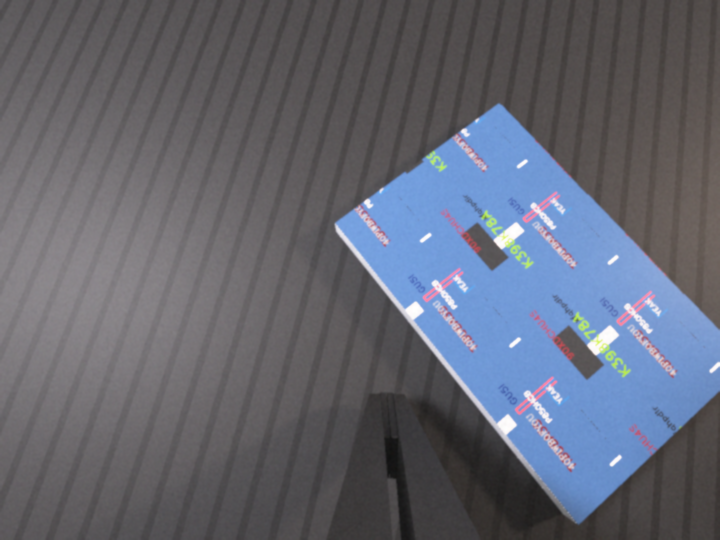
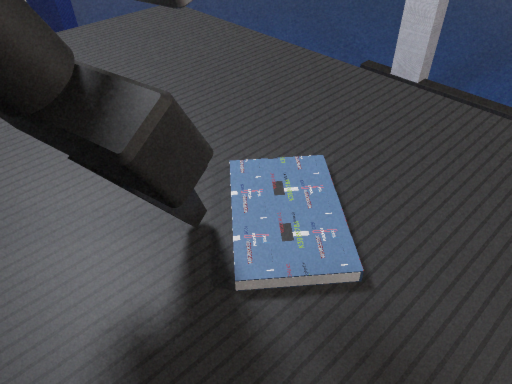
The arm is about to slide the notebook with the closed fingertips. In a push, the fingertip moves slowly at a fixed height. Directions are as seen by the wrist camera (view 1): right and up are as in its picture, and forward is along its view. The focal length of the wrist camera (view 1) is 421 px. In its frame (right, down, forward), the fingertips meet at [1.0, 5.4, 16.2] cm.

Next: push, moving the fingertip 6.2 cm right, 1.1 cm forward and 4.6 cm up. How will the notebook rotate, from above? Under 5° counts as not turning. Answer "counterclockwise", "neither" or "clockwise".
neither

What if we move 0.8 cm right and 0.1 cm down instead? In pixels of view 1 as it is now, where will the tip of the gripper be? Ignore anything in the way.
[407, 413]
